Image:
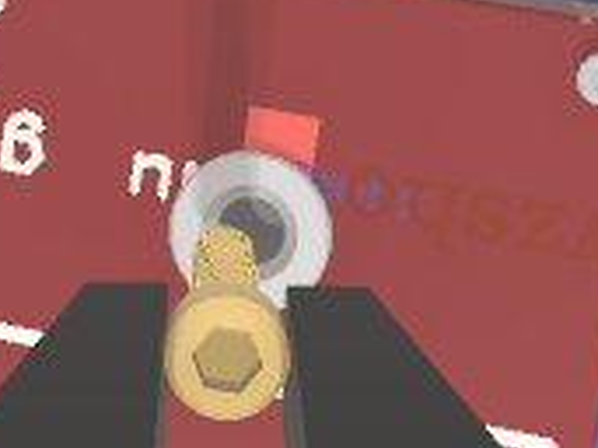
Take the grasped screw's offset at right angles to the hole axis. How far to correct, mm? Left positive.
-2.1 mm

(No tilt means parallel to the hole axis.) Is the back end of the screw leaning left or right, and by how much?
Right, 10°

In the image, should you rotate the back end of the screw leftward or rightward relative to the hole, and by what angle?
Leftward, 10°

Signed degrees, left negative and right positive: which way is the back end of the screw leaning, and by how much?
+10°

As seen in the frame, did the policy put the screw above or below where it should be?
Below

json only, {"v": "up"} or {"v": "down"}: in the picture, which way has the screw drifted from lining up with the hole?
{"v": "down"}
